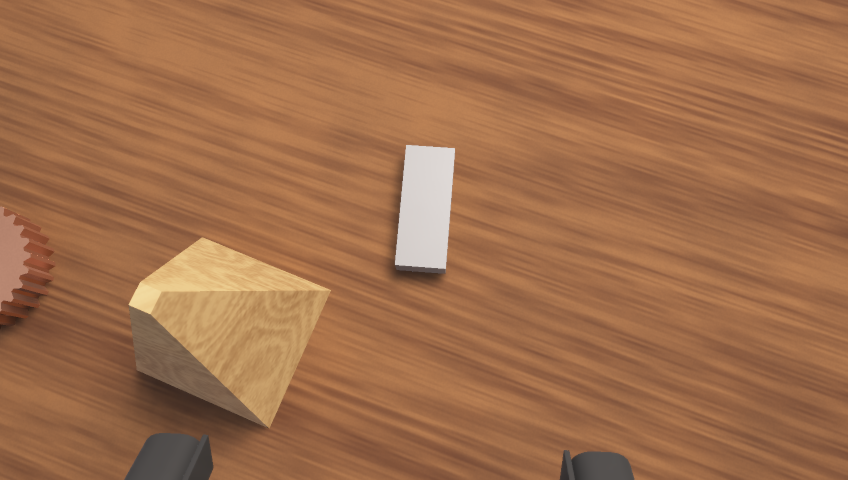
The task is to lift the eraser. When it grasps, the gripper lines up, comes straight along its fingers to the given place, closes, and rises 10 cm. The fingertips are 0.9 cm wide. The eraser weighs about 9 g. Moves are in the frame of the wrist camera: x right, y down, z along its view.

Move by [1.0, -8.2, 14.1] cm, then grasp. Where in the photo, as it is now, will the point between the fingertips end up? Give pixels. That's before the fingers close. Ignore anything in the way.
[429, 151]

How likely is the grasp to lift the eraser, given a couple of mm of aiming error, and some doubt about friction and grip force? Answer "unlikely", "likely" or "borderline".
likely
